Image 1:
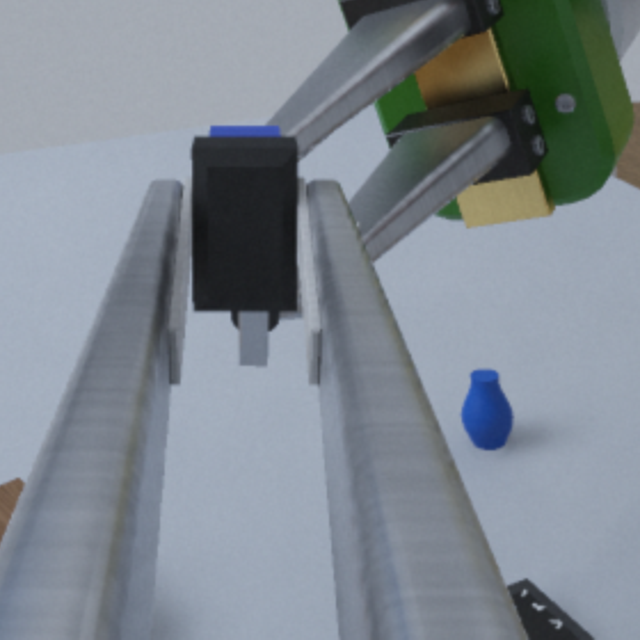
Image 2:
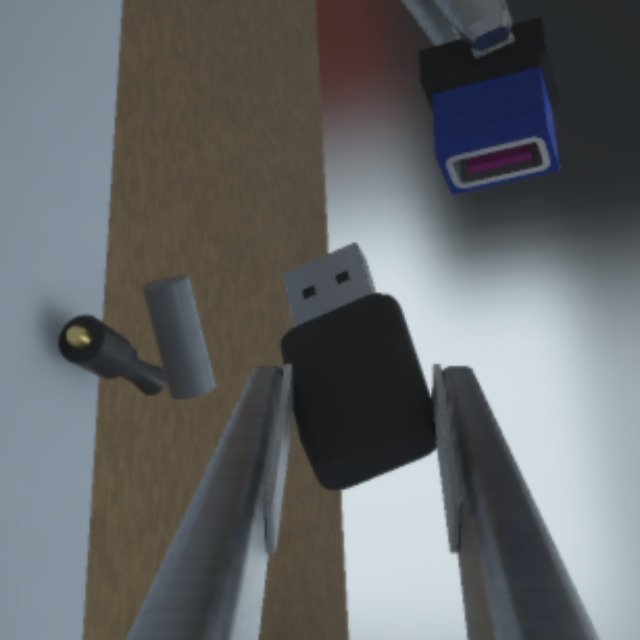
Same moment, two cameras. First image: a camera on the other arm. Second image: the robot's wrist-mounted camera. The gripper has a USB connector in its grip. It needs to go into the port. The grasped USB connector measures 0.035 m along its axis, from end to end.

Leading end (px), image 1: (253, 335)
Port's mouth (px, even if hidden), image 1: (244, 185)
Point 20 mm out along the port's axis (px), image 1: (244, 154)
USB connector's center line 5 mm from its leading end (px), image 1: (254, 316)
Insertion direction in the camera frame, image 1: [0.00, 0.16, -0.99]
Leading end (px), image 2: (324, 266)
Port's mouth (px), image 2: (497, 163)
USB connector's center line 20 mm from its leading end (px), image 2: (352, 370)
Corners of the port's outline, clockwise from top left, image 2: (451, 161), (536, 141), (544, 165), (461, 184)
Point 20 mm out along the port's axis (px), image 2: (507, 270)
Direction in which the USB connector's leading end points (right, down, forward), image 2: [-0.21, -0.72, 0.66]
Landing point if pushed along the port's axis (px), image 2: (327, 196)
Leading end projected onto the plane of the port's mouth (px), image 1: (254, 371)

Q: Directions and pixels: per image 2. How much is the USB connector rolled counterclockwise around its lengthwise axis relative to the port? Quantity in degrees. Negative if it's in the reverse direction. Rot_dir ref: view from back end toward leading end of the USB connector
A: 0.8

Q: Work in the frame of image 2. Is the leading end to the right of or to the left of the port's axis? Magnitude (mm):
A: 26.0 mm left

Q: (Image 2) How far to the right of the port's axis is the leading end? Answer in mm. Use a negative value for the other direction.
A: -26.0

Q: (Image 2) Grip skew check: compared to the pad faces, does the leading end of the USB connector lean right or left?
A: Left

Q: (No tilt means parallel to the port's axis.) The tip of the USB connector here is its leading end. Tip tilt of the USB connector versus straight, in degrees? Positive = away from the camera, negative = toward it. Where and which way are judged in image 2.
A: +6.3°

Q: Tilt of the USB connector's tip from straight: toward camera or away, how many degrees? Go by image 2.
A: Away, 6.3°

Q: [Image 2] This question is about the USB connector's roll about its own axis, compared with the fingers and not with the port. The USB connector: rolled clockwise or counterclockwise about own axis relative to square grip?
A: Counterclockwise

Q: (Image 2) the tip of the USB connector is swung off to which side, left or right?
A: left

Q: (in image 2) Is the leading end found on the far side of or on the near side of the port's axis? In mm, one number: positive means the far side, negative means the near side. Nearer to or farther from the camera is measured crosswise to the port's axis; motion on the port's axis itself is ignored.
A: 6.5

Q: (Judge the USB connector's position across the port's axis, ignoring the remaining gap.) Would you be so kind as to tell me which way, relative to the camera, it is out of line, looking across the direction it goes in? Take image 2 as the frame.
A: Away from the camera

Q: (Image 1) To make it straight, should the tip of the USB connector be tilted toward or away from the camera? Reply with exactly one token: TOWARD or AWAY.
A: TOWARD

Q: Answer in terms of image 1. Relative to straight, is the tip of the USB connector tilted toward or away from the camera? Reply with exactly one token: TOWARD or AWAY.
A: AWAY

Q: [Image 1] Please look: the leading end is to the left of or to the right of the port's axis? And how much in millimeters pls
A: 1.0 mm right

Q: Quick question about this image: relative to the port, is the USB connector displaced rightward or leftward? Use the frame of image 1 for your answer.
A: It's displaced rightward.
